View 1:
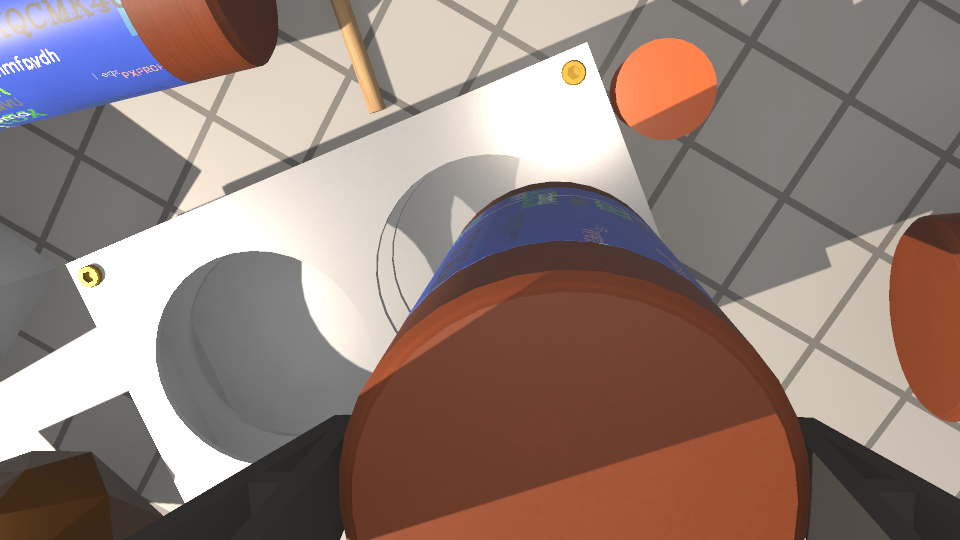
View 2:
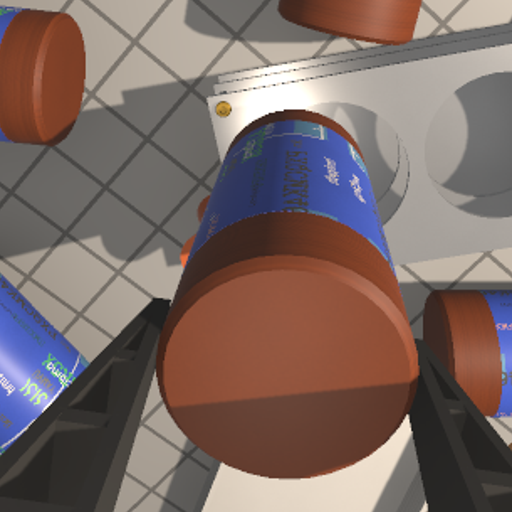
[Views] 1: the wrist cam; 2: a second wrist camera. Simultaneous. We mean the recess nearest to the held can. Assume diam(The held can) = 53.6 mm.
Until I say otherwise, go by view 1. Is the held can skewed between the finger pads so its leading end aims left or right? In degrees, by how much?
left, 1°

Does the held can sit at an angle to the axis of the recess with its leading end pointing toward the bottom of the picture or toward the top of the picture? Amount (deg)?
0°

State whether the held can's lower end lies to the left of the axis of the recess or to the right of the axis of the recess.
right

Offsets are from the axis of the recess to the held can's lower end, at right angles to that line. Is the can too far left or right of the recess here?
right

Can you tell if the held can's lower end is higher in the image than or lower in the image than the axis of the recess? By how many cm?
lower, 0.2 cm

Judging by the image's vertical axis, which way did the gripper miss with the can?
Down

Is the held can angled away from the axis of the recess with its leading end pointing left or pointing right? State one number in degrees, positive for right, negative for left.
-1

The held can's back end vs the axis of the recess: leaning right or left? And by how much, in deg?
right, 1°
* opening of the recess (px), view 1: (492, 273)
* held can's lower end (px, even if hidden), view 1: (555, 292)
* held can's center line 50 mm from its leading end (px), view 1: (559, 355)
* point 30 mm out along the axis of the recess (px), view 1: (480, 301)
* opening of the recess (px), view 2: (332, 175)
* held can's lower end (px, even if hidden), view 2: (293, 176)
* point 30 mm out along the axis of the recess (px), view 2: (339, 208)
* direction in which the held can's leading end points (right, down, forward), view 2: [0.03, -0.26, 0.96]
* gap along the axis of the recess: 1.3 cm
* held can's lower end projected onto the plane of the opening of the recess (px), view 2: (293, 163)
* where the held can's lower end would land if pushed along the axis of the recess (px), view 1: (556, 281)

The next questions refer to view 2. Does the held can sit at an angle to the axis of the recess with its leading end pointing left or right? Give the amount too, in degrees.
right, 1°
